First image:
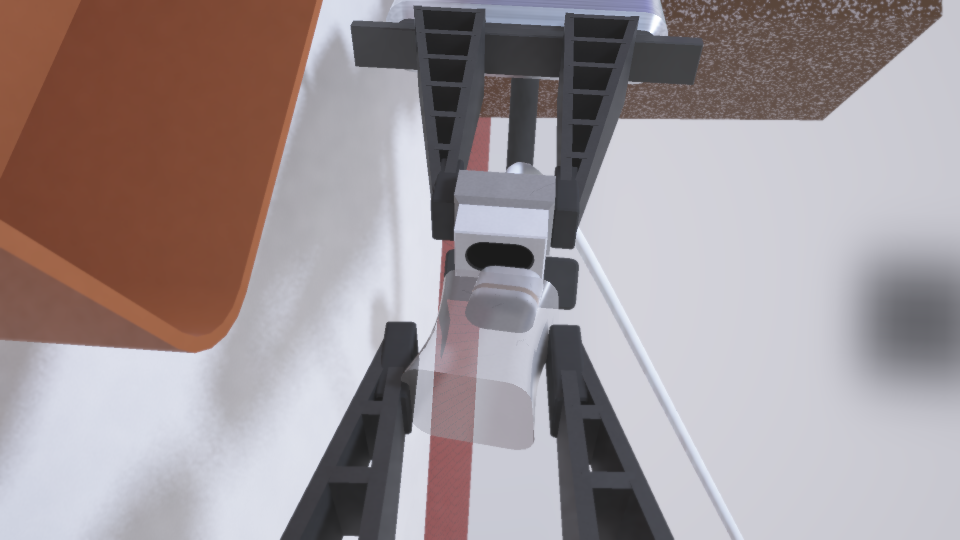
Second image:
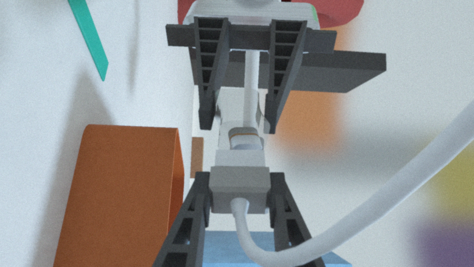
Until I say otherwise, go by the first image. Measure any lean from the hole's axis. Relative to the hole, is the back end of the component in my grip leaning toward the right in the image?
No
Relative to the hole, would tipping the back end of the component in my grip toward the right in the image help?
Yes
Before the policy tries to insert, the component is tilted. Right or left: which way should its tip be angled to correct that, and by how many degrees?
Left, 9 degrees
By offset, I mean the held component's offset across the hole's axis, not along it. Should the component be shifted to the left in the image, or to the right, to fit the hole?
It should be shifted to the left.
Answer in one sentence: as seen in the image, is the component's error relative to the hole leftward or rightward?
Its error is rightward.
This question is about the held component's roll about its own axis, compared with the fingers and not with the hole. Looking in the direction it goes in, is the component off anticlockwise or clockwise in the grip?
anticlockwise
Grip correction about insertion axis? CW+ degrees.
+6°
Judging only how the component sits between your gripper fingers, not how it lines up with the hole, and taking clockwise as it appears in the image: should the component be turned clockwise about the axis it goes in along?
Yes
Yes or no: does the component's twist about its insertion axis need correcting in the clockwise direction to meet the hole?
Yes
